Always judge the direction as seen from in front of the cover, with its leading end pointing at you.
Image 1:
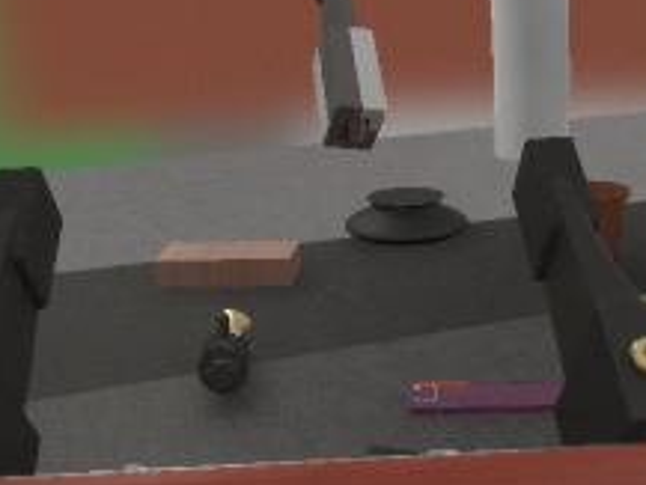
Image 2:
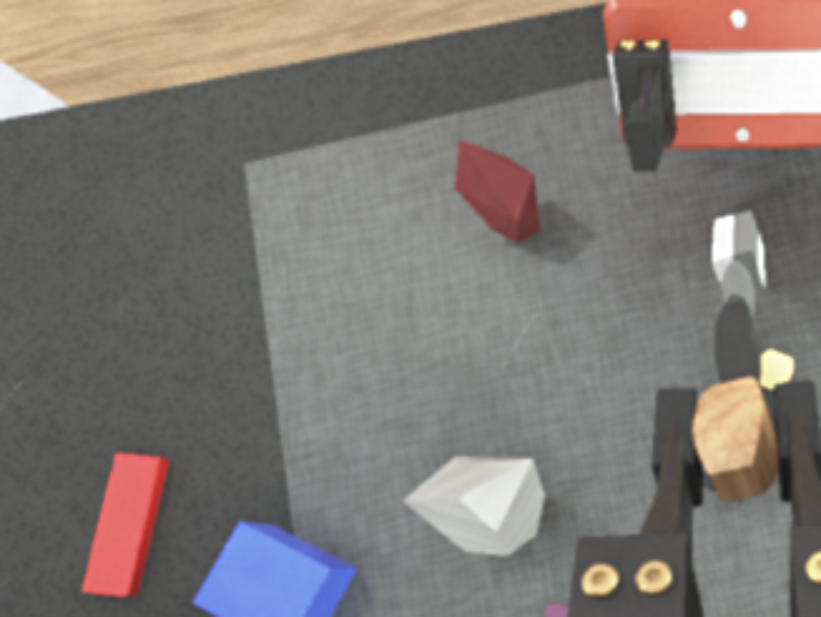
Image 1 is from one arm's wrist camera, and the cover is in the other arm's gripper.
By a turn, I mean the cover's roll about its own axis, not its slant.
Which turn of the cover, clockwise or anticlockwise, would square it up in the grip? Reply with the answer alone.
anticlockwise
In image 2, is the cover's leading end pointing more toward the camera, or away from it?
away
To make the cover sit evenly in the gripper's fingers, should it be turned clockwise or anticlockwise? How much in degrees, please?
anticlockwise, 14°
